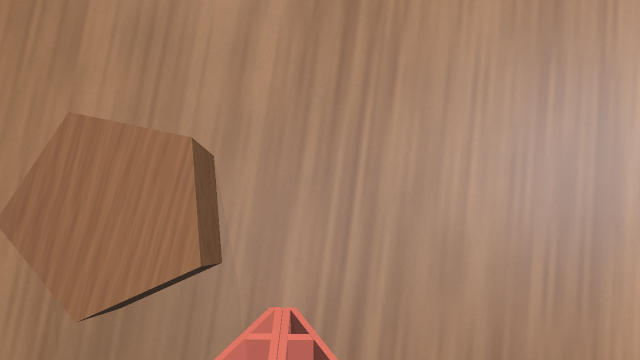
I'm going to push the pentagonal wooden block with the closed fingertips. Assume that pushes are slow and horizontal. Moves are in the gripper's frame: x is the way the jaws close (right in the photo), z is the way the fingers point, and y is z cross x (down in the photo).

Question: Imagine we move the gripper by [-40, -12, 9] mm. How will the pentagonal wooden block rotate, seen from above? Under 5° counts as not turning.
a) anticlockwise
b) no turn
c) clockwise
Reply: c

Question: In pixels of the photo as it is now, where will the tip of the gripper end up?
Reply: [145, 275]

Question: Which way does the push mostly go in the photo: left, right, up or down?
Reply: left

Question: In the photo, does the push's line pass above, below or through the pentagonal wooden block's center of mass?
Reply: Below it
